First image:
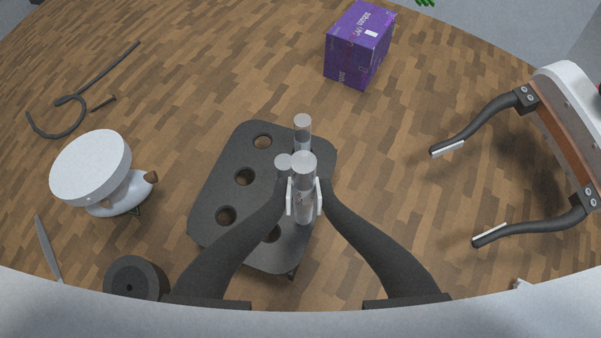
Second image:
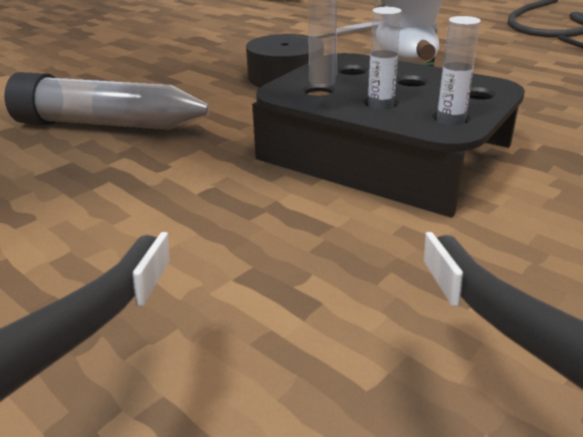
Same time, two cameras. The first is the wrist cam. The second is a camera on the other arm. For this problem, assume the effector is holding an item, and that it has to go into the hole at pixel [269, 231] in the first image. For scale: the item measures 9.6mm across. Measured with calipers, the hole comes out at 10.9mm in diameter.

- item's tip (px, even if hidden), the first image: (303, 217)
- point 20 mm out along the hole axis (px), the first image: (265, 220)
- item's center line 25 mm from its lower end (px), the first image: (303, 199)
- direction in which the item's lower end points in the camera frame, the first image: [0.01, 0.47, 0.89]
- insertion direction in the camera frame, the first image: [0.00, 0.48, 0.88]
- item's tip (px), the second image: (322, 82)
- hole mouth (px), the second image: (318, 89)
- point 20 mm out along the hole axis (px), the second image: (319, 37)
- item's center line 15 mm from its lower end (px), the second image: (322, 40)
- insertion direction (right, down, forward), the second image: [0.02, 0.84, 0.54]
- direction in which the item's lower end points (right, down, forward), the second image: [0.04, 0.84, 0.53]
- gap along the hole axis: 9.5 mm
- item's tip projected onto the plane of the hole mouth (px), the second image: (322, 108)
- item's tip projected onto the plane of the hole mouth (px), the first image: (303, 222)
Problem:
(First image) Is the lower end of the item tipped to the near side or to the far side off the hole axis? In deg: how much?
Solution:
0.8° to the far side
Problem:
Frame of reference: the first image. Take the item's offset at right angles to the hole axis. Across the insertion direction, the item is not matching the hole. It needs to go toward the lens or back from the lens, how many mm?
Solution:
Toward the lens, 2.5 mm.
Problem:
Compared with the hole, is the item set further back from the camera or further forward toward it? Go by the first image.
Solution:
Further back
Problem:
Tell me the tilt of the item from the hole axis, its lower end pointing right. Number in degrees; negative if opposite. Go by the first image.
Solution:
0.5
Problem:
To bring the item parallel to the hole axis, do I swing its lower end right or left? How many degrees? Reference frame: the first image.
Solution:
0.5° left
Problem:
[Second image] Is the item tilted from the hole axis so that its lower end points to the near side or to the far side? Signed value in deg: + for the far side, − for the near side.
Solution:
-0.5
